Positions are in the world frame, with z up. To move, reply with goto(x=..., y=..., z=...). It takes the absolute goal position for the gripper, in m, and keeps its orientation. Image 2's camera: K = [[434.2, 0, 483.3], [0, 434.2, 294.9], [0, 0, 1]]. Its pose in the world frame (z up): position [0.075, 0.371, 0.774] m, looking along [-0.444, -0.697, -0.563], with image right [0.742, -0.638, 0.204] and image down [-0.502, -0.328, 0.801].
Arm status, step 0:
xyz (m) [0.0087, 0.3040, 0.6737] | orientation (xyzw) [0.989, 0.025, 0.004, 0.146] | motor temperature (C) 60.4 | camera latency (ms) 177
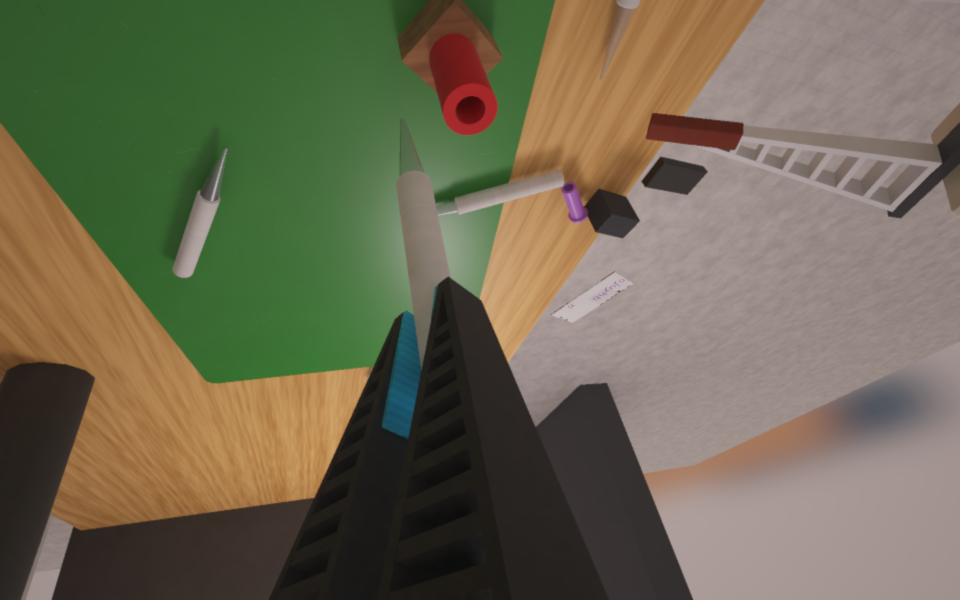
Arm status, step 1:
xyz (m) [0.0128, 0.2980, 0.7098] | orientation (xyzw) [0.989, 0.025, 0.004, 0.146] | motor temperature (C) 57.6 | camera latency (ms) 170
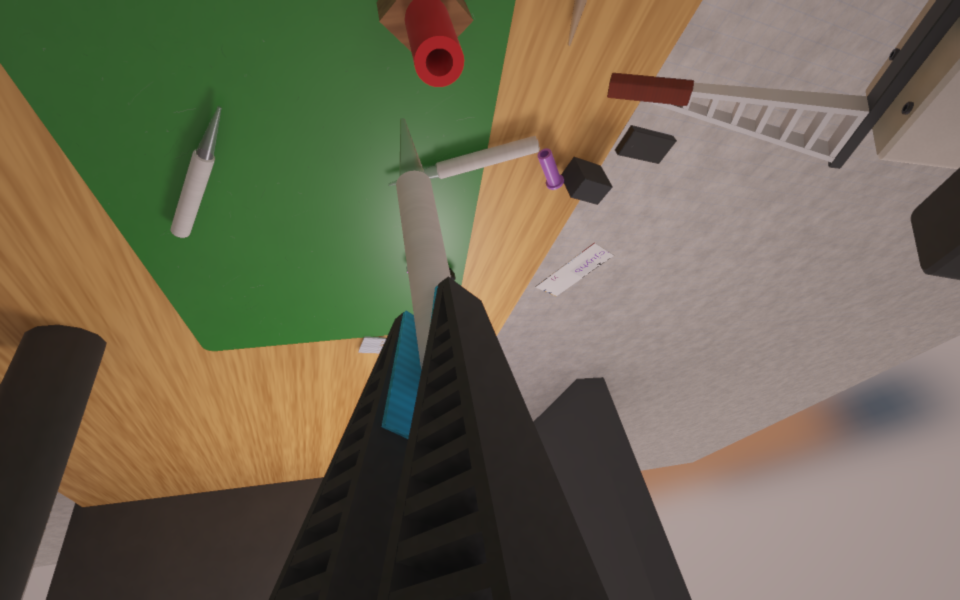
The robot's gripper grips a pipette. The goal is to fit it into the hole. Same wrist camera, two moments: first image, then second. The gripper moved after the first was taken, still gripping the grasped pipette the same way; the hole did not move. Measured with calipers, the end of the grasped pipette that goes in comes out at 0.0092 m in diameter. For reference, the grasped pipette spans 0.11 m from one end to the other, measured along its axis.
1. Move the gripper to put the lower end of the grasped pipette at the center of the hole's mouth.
goto(x=0.0267, y=0.2831, z=0.6662)
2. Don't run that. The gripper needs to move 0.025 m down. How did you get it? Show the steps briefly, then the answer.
Now at [0.0128, 0.2980, 0.7098]
Move by [0.0000, 0.0000, -0.0250]
x: 0.0128 + 0.0000 = 0.0128
y: 0.2980 + 0.0000 = 0.2980
z: 0.7098 - 0.0250 = 0.6848
So: goto(x=0.0128, y=0.2980, z=0.6848)
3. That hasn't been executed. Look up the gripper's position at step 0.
[0.0087, 0.3040, 0.6737]
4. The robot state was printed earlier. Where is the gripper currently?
[0.0128, 0.2980, 0.7098]
